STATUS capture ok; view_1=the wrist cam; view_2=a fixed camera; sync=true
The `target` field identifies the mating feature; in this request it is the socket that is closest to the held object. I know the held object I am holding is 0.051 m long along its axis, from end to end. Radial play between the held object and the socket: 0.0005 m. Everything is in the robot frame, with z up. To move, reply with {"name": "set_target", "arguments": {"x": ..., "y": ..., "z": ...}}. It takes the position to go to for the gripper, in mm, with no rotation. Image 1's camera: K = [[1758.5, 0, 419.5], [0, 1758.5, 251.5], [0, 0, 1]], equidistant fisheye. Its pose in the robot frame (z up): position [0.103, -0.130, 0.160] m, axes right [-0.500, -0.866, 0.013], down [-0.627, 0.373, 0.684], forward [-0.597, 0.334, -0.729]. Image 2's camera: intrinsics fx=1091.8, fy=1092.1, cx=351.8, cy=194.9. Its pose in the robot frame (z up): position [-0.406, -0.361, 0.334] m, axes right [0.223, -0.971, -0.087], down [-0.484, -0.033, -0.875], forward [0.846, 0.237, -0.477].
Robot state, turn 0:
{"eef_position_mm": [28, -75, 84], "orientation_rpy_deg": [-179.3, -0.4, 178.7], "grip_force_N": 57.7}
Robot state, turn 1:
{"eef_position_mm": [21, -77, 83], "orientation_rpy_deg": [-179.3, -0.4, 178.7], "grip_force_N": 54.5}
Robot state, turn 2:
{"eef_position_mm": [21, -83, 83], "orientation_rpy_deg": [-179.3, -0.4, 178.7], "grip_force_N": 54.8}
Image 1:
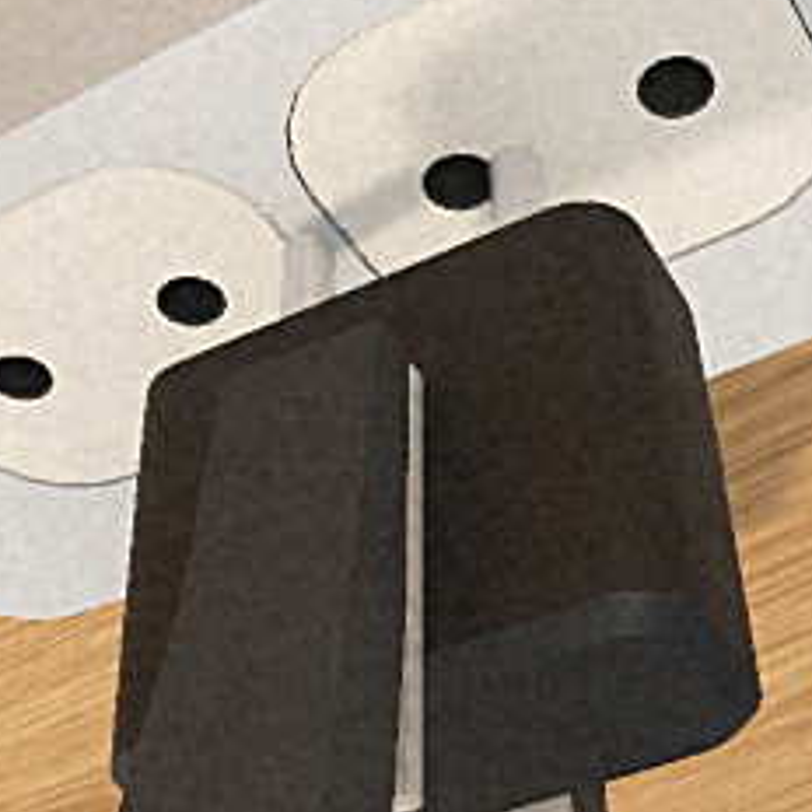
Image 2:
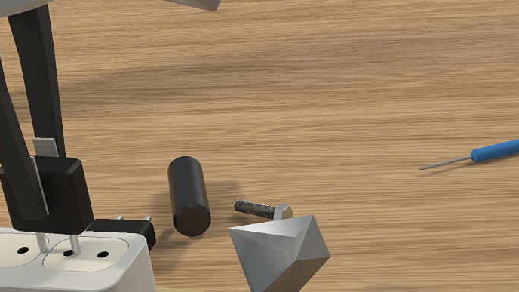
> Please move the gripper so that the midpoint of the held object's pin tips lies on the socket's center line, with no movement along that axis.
{"name": "set_target", "arguments": {"x": 21, "y": -97, "z": 83}}
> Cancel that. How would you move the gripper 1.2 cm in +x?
{"name": "set_target", "arguments": {"x": 33, "y": -83, "z": 83}}
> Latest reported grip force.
54.8 N
